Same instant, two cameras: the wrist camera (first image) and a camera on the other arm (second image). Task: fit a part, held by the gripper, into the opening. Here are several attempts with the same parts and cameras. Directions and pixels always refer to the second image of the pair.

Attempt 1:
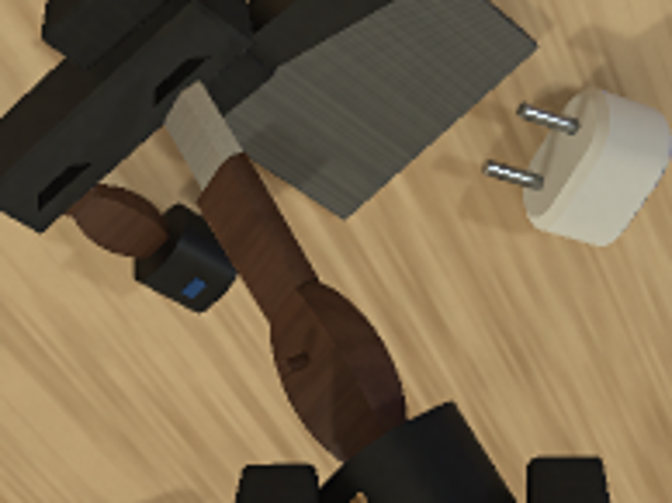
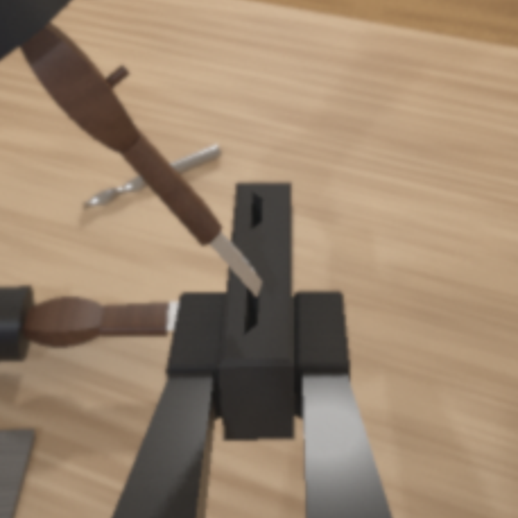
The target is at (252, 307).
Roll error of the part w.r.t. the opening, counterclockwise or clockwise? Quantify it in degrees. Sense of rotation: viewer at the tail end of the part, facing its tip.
counterclockwise, 25°
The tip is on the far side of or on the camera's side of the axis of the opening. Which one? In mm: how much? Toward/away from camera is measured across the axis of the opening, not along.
far side, 0.1 mm
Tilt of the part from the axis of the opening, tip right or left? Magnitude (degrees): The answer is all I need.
right, 33°
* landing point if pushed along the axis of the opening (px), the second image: (252, 307)

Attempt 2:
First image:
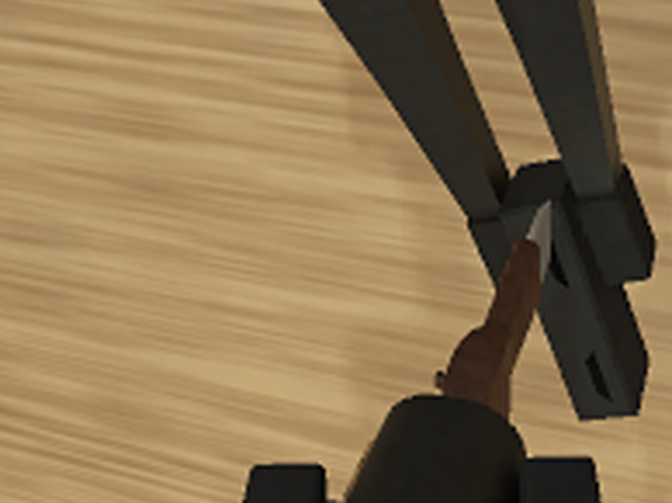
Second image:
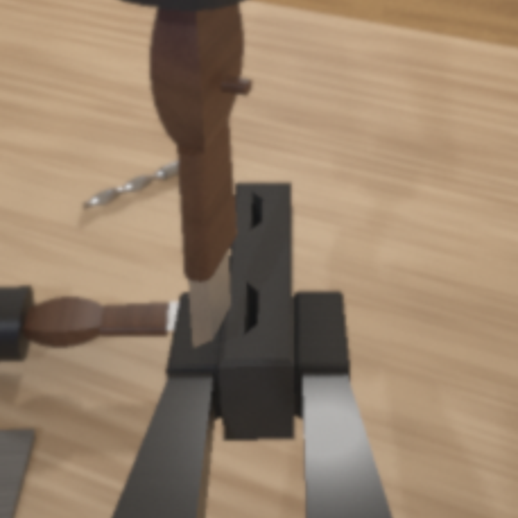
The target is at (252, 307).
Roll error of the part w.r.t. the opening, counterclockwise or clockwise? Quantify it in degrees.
clockwise, 18°
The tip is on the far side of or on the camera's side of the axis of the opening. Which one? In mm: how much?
camera's side, 12.0 mm
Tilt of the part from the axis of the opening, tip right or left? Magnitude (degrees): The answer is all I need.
0°
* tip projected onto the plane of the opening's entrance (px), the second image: (218, 369)

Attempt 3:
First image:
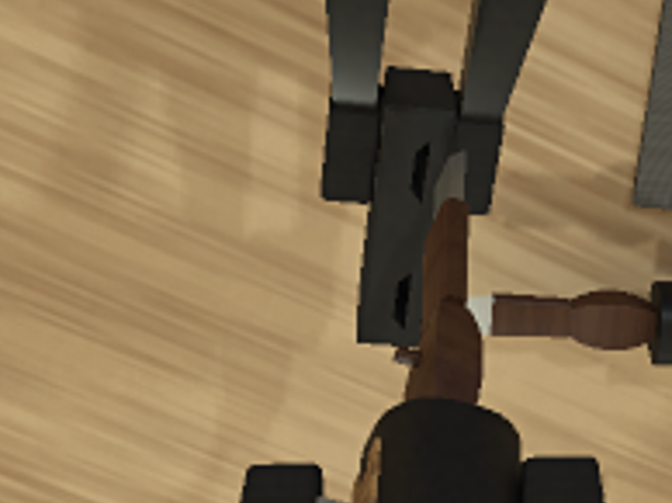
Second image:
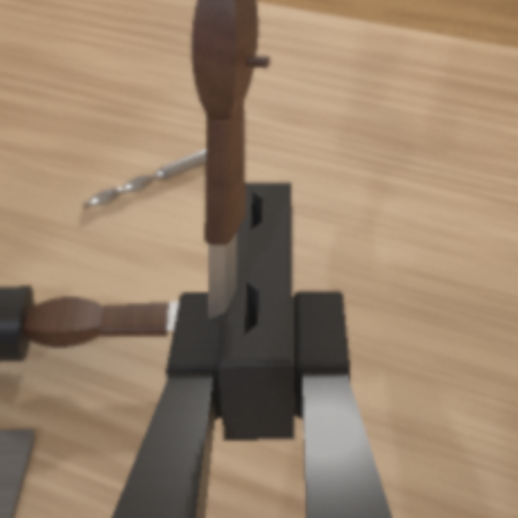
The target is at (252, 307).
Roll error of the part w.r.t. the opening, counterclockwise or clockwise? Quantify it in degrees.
clockwise, 12°
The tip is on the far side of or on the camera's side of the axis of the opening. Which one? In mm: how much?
camera's side, 1.7 mm
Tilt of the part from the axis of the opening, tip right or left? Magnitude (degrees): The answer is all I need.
left, 3°
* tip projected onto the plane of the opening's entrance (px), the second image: (225, 317)

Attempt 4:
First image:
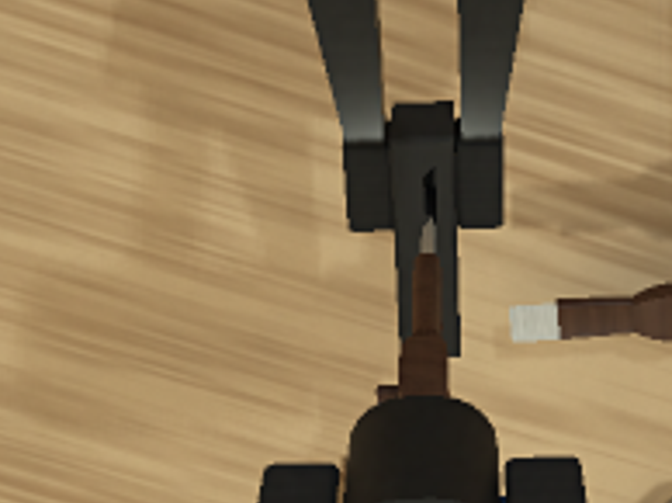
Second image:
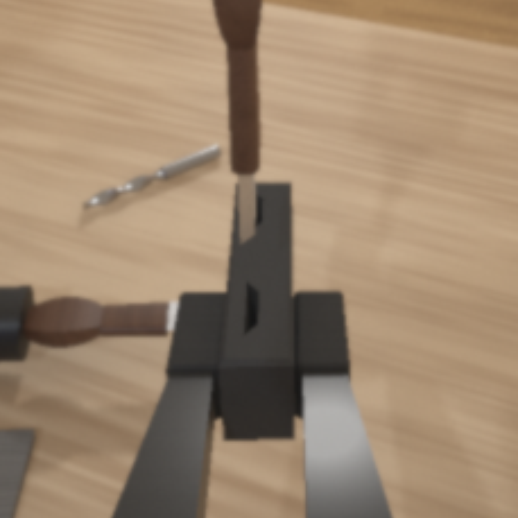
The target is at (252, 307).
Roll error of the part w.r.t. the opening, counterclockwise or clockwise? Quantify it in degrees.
0°
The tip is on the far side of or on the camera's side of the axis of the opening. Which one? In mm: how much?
0.0 mm
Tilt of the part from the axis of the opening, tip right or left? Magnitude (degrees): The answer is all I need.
0°
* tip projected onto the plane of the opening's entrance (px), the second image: (252, 307)

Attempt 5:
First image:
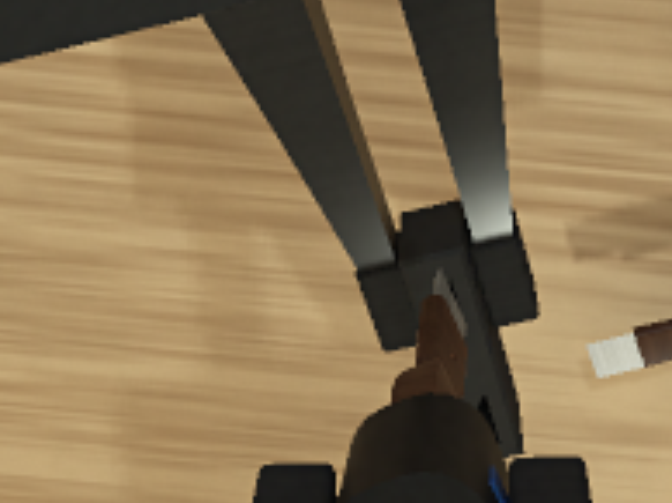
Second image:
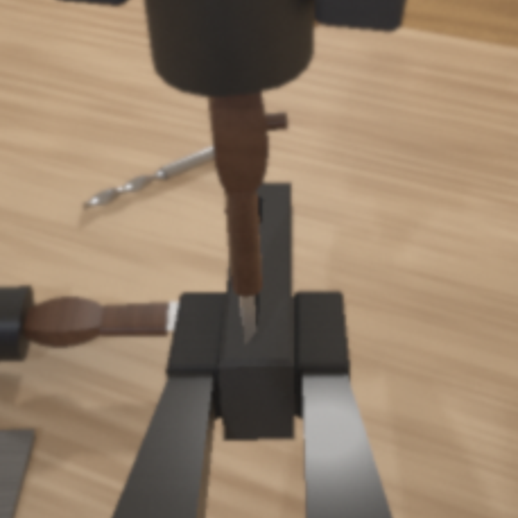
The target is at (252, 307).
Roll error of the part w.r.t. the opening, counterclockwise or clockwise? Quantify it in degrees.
counterclockwise, 9°
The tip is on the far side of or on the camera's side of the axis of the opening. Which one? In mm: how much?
camera's side, 5.8 mm
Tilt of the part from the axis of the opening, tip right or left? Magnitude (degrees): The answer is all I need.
right, 1°
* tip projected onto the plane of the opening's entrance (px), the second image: (248, 334)
